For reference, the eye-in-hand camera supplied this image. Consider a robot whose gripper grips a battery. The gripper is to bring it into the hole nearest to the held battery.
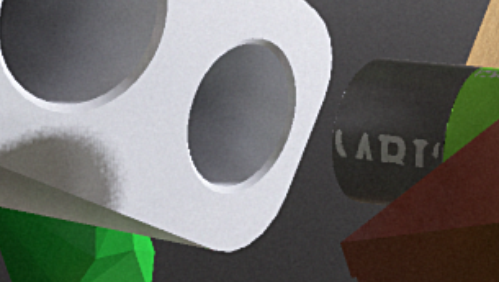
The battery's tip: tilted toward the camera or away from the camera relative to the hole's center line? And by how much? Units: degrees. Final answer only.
0°
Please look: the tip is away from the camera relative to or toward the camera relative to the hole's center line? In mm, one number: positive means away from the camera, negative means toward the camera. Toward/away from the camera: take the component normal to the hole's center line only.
4
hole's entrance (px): (246, 114)
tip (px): (372, 128)
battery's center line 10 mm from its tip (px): (430, 135)
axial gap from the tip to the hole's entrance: 20 mm
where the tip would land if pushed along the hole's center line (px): (264, 114)
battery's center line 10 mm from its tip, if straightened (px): (430, 135)
